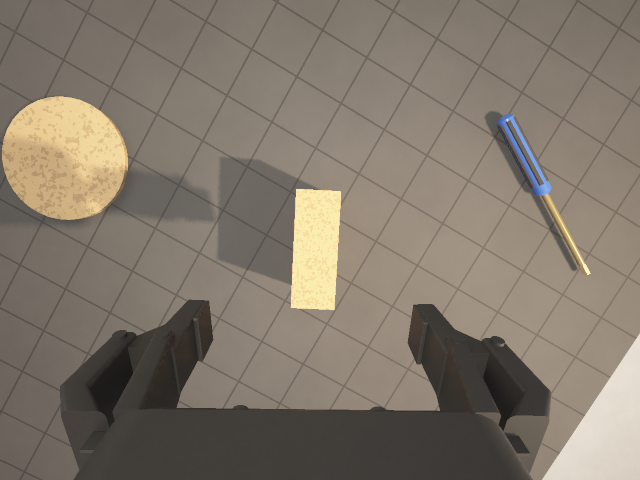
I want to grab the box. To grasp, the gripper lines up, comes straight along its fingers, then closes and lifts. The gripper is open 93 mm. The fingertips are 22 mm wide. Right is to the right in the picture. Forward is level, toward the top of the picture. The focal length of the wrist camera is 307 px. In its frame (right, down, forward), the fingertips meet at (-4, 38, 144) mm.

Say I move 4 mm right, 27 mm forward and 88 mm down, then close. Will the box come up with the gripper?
Yes

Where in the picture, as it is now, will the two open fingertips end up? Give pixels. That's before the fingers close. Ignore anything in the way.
(255, 244) and (380, 247)

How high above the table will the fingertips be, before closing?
41 mm

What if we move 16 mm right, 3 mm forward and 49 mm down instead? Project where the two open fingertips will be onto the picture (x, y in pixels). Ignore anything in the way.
(263, 288) and (411, 291)

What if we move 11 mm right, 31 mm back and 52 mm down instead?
(257, 338) and (400, 340)

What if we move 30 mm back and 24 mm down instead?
(227, 358) and (395, 360)

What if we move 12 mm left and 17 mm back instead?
(187, 356) and (384, 359)

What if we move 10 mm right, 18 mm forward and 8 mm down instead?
(236, 279) and (425, 283)

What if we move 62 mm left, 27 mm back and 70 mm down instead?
(155, 324) and (289, 326)

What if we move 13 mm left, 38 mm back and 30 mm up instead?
(153, 447) and (397, 449)

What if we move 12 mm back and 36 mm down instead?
(232, 318) and (390, 321)
